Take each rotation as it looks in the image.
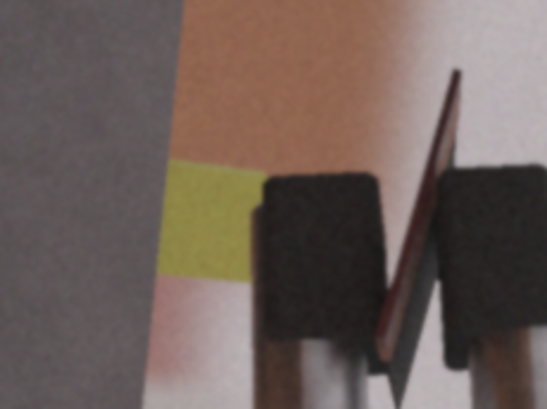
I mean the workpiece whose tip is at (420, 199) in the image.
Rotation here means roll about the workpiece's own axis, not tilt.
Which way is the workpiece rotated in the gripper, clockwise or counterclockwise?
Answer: clockwise
